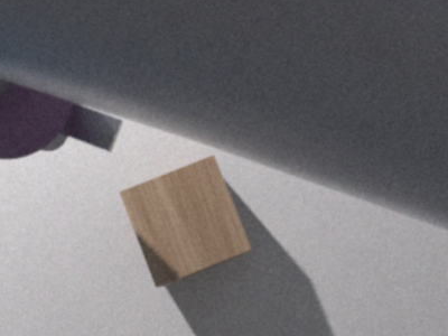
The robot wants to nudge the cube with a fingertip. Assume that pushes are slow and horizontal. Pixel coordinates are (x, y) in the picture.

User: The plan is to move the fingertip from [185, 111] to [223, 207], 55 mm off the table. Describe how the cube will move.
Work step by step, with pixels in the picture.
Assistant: In the picture, it goes mostly down.
The center of mass is at [188, 224]. Projected to the push's height, it's at [185, 220].
The push's line passes right of the center of mass.
Pushing down, right of the center of mass, turns it clockwise.
Answer: It slides, and turns clockwise by about 40° (seen from above).
